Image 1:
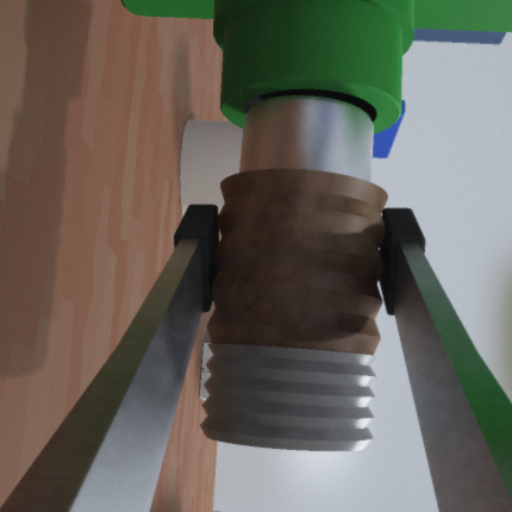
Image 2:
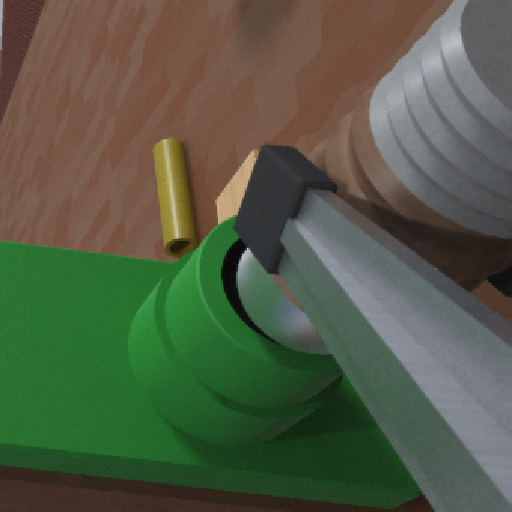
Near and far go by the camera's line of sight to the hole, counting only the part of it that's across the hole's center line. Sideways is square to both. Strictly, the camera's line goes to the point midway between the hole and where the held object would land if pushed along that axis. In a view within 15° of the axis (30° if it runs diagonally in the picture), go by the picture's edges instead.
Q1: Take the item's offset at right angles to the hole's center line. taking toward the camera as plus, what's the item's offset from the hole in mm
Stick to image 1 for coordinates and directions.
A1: +2.6 mm
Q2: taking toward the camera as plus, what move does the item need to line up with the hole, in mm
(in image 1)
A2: -2.6 mm
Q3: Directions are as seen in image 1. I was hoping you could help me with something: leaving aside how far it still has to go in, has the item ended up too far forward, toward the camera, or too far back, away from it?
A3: forward
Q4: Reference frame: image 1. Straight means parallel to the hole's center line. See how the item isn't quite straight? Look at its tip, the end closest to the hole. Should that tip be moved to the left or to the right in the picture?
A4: Left
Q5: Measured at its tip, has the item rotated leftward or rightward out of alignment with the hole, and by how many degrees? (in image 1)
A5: Rightward, 2°
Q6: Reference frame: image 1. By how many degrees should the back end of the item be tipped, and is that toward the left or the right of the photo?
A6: 2°, toward the right.
